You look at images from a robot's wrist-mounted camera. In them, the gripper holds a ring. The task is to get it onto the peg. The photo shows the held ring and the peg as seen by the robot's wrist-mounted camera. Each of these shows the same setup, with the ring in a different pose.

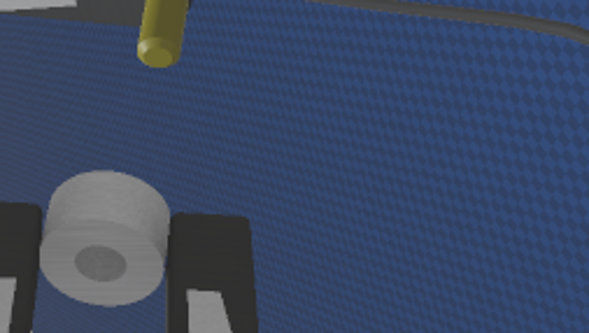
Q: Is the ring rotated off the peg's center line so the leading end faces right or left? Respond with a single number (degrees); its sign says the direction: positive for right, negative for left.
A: 0
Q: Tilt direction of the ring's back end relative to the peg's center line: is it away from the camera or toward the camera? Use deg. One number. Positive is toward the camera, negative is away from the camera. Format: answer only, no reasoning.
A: 7
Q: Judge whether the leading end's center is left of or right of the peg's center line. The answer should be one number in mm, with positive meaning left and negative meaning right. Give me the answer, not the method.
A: 2.7
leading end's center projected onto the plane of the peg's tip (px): [139, 50]
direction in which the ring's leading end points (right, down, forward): [0.20, -0.72, 0.66]
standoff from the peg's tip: 30.4 mm

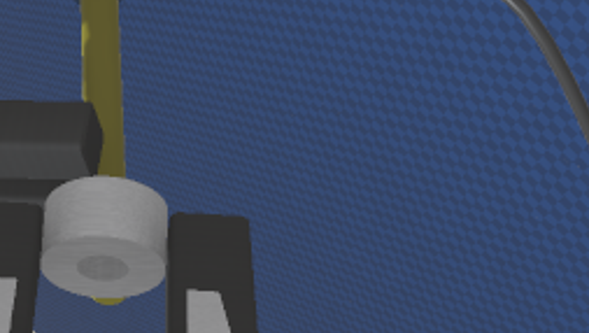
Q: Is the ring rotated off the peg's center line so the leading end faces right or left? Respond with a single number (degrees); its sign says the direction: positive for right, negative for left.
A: 5
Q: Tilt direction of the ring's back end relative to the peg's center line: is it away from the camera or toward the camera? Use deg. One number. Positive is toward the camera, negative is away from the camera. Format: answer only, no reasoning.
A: 1
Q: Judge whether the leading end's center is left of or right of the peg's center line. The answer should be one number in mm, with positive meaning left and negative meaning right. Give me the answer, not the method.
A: 0.0
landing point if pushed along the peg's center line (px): [106, 203]
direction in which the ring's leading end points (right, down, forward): [0.10, -0.87, 0.49]
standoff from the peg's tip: 0.8 mm

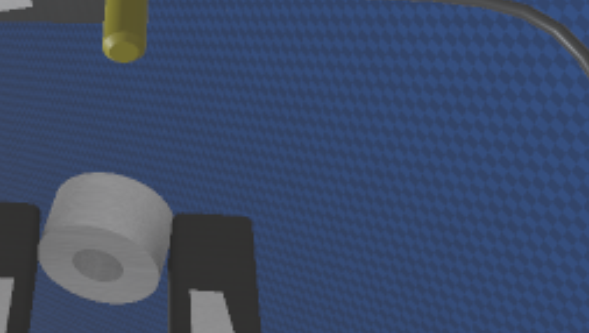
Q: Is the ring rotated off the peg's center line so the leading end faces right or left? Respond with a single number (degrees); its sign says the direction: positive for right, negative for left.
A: 11
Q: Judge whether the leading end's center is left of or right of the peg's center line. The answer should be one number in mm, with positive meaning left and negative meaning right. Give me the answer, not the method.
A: -0.1
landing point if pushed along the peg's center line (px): [124, 52]
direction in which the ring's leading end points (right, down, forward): [0.30, -0.78, 0.55]
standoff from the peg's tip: 29.4 mm

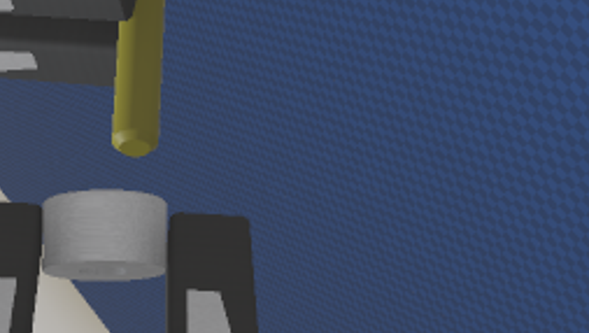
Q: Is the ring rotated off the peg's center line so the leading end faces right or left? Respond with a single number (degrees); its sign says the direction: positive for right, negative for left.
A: -4
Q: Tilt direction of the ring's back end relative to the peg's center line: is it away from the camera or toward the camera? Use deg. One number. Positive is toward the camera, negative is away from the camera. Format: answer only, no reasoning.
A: -19
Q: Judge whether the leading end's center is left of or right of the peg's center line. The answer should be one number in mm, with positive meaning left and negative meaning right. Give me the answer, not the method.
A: 3.6
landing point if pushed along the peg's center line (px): [108, 141]
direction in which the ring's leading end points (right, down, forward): [0.01, -0.99, 0.17]
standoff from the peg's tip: 9.6 mm
